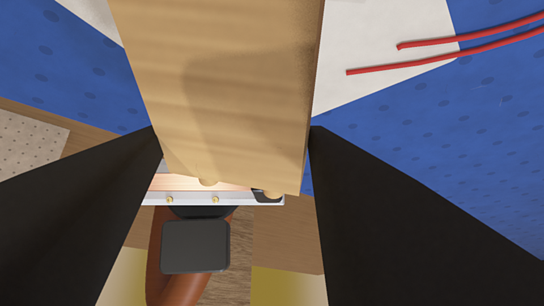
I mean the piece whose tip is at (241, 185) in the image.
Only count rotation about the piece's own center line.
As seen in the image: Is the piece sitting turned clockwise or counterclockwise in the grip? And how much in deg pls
11.7° clockwise

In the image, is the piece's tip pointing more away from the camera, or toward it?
Away
